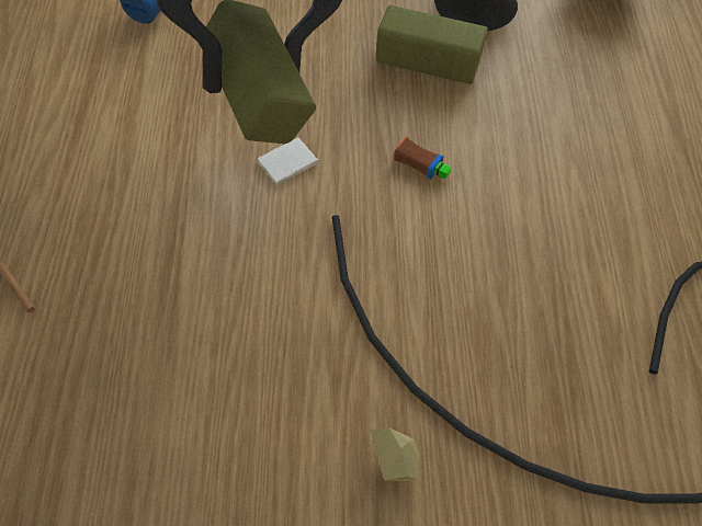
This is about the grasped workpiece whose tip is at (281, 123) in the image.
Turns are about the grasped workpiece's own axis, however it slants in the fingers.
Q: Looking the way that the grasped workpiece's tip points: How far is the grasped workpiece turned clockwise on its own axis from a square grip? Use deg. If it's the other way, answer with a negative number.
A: -16.9
